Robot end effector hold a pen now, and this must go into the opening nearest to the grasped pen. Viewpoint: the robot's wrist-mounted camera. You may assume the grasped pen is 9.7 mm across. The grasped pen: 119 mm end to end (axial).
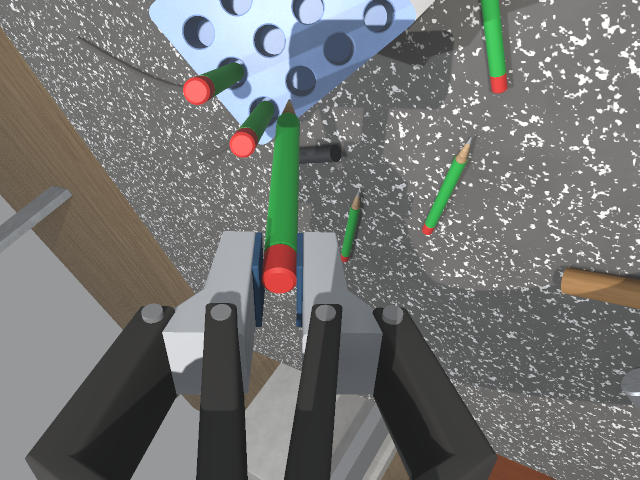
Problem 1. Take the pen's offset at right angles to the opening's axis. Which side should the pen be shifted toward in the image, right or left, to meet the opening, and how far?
Right, 3.9 mm

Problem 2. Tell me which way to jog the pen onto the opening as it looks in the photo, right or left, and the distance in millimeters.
Right, 3.9 millimeters

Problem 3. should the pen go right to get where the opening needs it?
yes

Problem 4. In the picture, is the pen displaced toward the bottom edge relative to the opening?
Yes

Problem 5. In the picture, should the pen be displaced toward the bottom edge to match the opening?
No

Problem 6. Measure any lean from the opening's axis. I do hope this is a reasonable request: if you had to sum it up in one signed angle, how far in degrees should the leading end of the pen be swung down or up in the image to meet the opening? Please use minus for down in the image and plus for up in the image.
-17°
